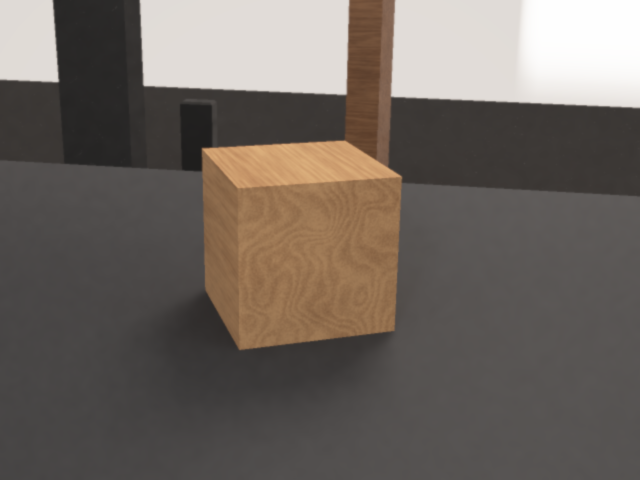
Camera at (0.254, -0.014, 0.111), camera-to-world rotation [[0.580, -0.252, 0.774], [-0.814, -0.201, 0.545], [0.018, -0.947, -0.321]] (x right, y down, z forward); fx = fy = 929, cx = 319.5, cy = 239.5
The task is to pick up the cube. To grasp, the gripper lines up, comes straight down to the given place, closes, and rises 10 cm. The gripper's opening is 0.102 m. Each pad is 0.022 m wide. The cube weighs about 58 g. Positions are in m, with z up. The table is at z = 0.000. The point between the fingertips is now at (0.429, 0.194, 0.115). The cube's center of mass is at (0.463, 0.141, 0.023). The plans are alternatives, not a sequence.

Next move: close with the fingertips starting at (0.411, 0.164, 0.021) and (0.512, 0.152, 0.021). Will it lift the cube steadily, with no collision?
Yes

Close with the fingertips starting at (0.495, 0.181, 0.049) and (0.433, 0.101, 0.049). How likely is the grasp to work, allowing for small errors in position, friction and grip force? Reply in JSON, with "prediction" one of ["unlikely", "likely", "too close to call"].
{"prediction": "unlikely"}

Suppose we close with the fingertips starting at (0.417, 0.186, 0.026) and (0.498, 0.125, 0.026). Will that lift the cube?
Yes

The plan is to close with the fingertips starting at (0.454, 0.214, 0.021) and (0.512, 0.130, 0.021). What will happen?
It slips out as the fingers close.

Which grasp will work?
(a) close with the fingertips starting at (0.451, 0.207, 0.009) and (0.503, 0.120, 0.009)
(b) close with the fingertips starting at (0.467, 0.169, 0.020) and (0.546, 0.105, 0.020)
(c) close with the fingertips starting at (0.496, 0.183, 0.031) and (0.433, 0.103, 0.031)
(c)

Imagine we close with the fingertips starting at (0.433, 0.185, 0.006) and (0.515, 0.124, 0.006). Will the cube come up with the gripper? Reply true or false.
true

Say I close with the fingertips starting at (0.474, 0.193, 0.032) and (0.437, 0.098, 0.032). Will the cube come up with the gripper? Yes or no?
Yes

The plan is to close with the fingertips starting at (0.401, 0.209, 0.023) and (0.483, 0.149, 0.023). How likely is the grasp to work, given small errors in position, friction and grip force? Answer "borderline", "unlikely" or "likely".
unlikely

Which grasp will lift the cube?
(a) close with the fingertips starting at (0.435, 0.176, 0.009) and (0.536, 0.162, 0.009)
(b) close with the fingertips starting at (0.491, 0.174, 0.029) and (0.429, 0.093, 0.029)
(b)
